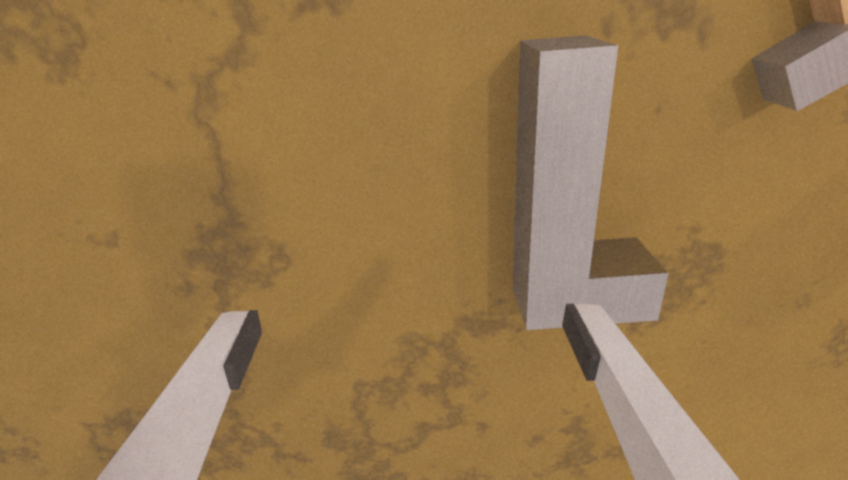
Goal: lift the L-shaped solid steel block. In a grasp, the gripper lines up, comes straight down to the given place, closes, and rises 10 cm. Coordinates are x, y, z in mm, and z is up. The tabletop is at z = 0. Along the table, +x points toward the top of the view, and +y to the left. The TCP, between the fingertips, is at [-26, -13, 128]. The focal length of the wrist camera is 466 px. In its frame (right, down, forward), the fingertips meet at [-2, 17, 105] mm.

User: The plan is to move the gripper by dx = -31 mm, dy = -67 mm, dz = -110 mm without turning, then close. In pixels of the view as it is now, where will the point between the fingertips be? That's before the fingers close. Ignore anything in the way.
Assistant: [553, 217]

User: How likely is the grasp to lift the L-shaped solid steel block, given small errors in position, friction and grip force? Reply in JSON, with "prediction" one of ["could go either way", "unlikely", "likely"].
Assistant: {"prediction": "likely"}
